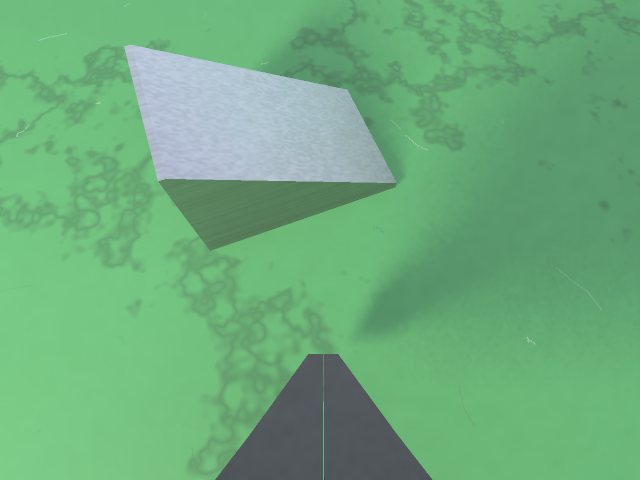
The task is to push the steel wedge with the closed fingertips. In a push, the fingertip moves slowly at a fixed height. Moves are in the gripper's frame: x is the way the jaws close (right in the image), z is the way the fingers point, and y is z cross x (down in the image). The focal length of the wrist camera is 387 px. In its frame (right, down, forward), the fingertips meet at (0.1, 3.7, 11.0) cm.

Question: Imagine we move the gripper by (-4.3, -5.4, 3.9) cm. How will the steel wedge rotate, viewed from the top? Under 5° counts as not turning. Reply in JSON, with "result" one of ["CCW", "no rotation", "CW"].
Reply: {"result": "CW"}

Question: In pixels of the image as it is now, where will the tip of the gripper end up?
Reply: (201, 170)

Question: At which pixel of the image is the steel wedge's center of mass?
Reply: (251, 149)

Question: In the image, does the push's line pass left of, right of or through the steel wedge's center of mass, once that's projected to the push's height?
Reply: Left of it

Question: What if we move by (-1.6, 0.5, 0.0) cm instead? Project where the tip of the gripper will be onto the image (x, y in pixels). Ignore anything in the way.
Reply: (266, 383)

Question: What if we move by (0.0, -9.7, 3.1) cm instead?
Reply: (322, 28)
